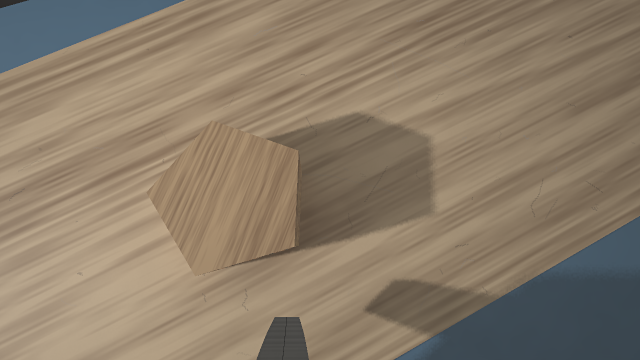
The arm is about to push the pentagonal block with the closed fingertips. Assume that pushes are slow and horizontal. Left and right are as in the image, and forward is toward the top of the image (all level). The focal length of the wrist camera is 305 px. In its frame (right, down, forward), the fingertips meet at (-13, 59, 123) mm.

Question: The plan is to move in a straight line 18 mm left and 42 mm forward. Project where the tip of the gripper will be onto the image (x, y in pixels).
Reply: (247, 221)

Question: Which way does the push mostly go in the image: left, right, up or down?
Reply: up

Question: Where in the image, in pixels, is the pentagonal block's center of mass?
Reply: (240, 201)

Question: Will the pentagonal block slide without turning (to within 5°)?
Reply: Yes.

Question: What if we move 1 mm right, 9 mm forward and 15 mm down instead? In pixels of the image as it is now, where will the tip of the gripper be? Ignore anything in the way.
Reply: (293, 296)
